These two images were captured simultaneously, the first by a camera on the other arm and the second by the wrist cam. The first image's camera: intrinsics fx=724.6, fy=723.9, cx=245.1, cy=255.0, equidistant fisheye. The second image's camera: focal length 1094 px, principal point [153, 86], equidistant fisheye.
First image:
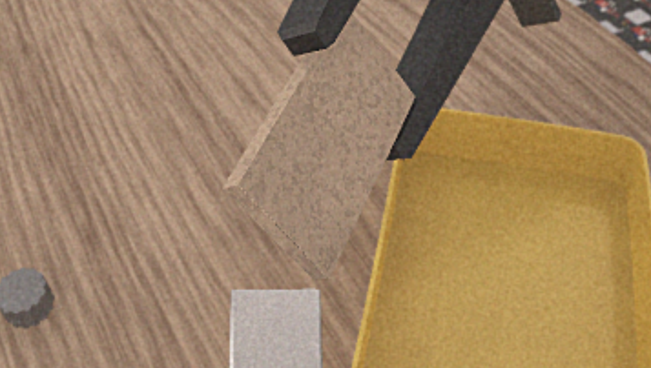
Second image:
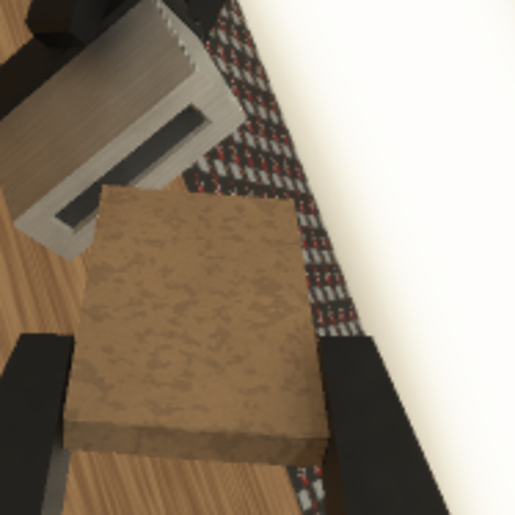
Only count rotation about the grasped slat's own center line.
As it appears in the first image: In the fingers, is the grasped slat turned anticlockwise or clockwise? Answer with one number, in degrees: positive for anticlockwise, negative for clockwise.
+4.8

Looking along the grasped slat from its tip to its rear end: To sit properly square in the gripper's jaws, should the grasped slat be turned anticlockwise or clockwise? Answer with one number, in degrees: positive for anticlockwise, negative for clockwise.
-4.8

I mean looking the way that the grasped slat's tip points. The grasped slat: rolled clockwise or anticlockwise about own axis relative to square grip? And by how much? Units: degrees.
clockwise, 4.8°
